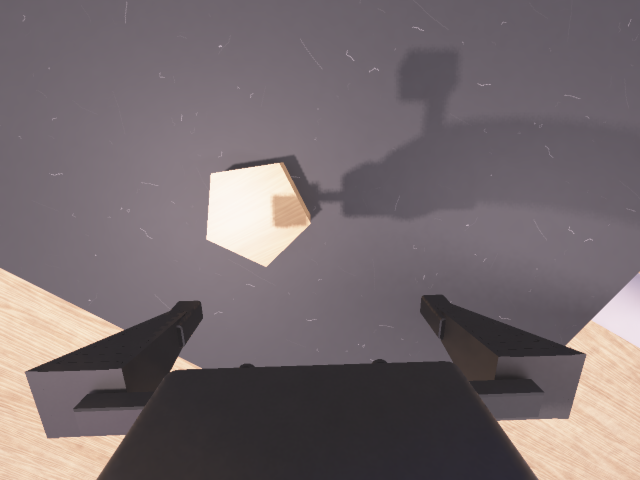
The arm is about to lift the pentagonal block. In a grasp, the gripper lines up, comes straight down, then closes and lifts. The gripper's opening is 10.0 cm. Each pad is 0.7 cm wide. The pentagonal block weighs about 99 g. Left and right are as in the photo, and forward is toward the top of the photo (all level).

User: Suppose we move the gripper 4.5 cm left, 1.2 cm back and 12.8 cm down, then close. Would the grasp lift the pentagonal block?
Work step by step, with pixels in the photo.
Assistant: Open fingertips: [203, 249] and [316, 247]
Their height above the table: 1.6 cm
Way in: clear.
The fingers overlap it by 1.9 cm from their tips.
They meet a corner or a slope.
That's too steep for friction to hold.
Answer: No

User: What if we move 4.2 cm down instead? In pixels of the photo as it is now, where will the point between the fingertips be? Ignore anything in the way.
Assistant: [311, 272]

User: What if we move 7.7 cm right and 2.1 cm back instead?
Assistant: [469, 343]

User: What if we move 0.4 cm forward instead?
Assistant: [312, 299]

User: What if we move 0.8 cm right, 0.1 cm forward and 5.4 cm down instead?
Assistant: [324, 264]
